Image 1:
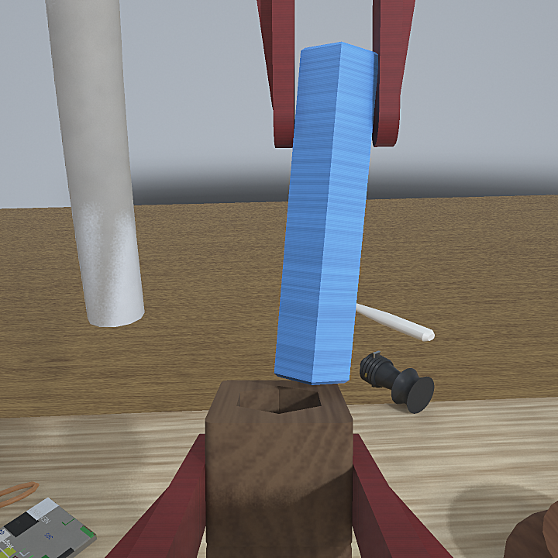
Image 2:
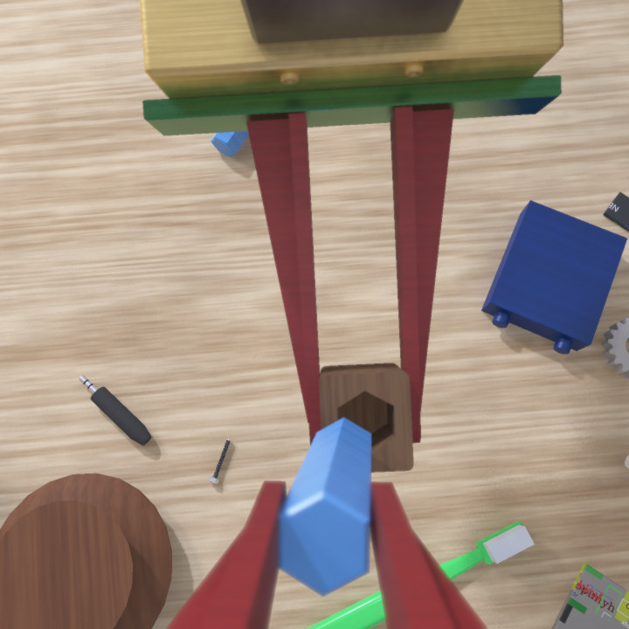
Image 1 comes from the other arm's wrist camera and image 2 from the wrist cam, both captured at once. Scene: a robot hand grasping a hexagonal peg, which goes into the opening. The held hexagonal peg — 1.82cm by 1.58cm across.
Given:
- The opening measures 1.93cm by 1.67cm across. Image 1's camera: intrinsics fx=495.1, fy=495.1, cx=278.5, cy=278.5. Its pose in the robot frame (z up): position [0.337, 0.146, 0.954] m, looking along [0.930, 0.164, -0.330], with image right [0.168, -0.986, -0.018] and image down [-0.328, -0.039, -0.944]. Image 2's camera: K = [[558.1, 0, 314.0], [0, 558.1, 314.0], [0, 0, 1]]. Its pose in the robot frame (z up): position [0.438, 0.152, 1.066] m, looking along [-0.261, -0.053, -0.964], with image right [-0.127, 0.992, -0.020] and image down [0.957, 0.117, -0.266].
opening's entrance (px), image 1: (279, 398)
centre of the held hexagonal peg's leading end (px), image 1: (310, 374)
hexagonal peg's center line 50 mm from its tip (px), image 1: (331, 143)
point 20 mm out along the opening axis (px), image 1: (279, 302)
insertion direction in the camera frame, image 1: [0.00, 1.00, 0.06]
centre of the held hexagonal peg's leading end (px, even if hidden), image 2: (344, 448)
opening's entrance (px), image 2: (366, 423)
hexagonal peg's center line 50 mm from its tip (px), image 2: (330, 508)
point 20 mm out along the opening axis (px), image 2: (371, 439)
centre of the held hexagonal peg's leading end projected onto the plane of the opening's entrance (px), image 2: (343, 445)
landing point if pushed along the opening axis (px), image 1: (310, 390)

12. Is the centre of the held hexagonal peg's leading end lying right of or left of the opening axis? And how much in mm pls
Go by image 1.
right, 7 mm

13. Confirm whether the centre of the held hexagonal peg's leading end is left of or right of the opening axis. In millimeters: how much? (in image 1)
right, 7 mm

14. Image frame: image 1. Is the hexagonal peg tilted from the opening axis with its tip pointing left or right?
left

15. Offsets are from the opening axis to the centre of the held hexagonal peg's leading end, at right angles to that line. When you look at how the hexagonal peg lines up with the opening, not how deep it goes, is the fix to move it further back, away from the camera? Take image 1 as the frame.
No

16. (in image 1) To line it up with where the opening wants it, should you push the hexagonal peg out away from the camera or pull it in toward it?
Pull in

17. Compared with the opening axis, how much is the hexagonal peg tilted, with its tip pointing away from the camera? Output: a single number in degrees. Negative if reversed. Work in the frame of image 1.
0

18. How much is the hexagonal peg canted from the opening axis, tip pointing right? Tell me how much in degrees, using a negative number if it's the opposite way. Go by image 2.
+5

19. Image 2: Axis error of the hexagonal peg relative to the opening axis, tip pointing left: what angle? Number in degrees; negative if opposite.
-5
